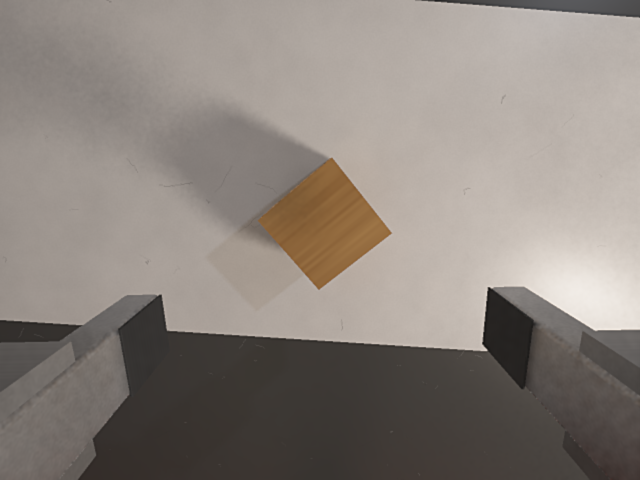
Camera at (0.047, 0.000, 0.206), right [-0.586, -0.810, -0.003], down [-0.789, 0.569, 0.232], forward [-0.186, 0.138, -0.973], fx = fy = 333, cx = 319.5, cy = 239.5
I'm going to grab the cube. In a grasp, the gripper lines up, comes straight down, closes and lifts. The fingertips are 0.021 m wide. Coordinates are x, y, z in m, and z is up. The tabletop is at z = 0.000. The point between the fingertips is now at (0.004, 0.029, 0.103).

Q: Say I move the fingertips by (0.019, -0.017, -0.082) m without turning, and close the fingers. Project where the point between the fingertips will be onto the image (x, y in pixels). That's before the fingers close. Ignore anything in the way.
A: (327, 210)

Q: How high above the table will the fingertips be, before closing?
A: 0.021 m

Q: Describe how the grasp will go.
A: It's held firmly, and lifts cleanly.

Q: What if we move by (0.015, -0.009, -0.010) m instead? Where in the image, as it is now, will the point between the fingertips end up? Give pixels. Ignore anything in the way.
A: (321, 261)

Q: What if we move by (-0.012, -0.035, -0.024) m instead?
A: (412, 266)

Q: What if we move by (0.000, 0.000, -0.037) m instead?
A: (323, 281)

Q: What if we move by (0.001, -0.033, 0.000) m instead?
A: (405, 263)

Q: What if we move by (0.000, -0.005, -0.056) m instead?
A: (330, 262)

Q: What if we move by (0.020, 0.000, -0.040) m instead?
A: (297, 244)
